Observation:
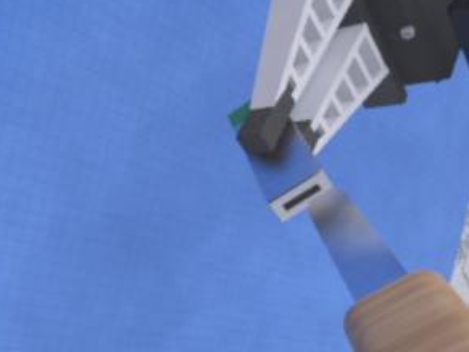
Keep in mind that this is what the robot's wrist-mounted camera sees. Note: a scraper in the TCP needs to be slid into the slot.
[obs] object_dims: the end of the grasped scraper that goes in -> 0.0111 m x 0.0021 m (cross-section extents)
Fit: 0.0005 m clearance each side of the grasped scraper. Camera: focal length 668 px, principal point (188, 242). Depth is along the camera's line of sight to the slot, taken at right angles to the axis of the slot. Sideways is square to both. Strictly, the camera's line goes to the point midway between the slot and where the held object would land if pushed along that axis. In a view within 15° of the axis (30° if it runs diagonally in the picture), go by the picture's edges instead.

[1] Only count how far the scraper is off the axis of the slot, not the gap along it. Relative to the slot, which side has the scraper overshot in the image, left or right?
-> Right
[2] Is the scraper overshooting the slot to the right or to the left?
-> right
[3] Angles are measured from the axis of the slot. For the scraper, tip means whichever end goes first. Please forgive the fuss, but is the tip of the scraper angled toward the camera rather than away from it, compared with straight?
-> No
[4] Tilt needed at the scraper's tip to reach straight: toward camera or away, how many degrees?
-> Toward, 21.0°
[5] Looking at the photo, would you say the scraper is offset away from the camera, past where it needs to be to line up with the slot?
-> No
